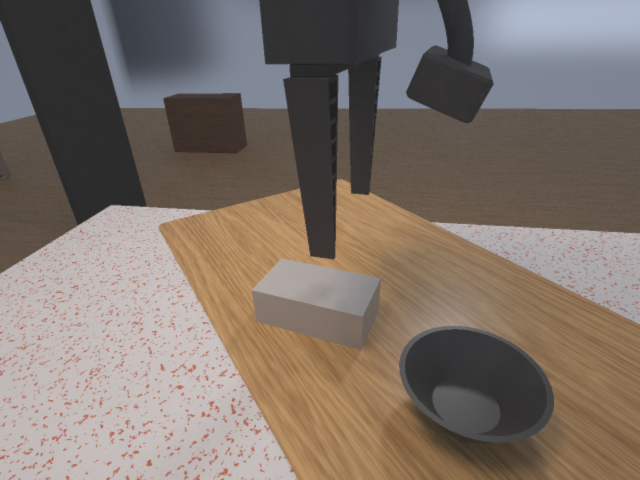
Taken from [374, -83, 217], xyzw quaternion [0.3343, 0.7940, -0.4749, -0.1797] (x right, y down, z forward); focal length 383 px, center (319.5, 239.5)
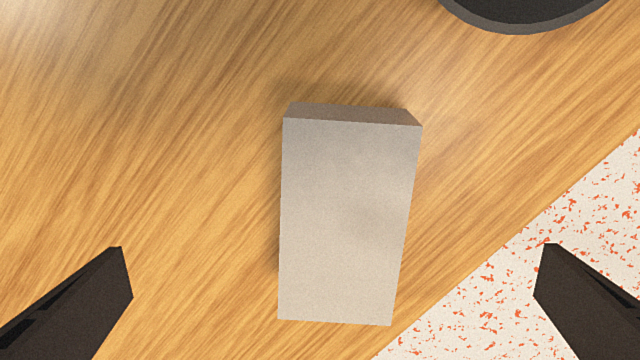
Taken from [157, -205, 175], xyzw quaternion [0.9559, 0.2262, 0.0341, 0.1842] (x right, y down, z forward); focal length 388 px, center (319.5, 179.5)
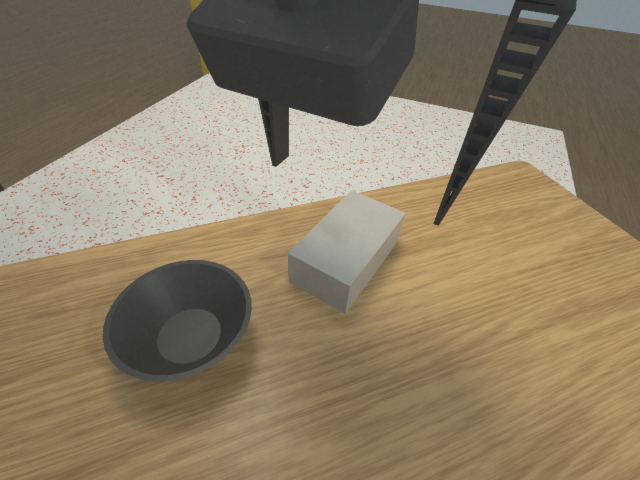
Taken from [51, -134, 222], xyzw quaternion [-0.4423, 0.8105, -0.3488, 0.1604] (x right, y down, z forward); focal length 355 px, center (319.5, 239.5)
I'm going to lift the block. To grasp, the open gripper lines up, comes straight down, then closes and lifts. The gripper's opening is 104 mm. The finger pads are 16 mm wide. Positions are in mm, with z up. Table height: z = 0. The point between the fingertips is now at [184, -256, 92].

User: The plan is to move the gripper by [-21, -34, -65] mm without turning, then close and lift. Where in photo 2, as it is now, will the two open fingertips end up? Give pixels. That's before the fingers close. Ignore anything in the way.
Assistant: [129, 224] and [370, 221]

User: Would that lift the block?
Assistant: No.

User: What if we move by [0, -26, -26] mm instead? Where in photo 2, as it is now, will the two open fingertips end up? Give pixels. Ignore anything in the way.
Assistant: [143, 284] and [449, 283]
